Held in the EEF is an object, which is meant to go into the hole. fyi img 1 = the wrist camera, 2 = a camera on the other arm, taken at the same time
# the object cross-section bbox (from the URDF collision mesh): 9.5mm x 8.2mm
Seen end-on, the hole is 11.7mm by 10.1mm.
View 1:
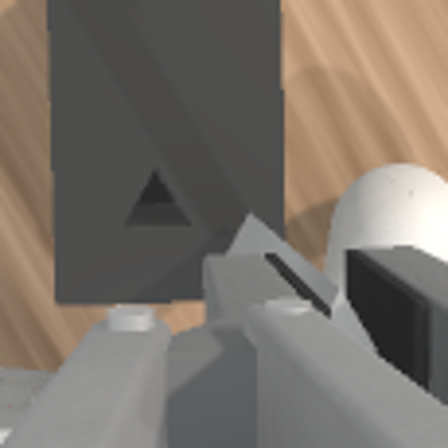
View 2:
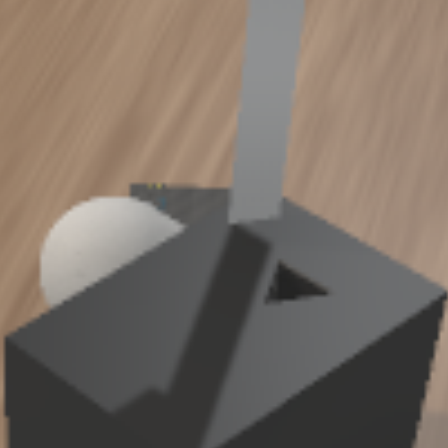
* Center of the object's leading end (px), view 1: (250, 241)
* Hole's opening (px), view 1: (156, 206)
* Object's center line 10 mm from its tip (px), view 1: (259, 250)
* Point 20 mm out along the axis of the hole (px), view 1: (164, 221)
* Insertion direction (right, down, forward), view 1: [0.00, -0.03, 1.00]
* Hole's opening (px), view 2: (292, 285)
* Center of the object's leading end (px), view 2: (248, 211)
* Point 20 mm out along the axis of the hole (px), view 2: (305, 192)
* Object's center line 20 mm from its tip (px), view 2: (258, 118)
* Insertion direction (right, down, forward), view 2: [0.08, 0.72, 0.69]
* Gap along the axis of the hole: 3.3 mm
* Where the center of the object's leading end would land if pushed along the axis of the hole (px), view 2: (247, 226)
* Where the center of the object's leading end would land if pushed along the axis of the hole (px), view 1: (247, 238)

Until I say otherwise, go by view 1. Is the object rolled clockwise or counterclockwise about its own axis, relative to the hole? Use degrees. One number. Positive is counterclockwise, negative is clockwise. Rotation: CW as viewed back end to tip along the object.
0

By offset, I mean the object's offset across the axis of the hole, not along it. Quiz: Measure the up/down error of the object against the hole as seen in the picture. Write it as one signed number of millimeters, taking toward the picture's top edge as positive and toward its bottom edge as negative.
-6.2 mm

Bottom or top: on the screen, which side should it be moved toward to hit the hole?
top

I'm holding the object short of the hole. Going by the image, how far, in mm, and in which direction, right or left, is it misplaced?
16.9 mm, right

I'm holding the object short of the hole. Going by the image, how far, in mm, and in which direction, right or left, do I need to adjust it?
16.9 mm, left

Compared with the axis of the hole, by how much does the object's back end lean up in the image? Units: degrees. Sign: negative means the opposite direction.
0

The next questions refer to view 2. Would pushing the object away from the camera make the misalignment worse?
Yes
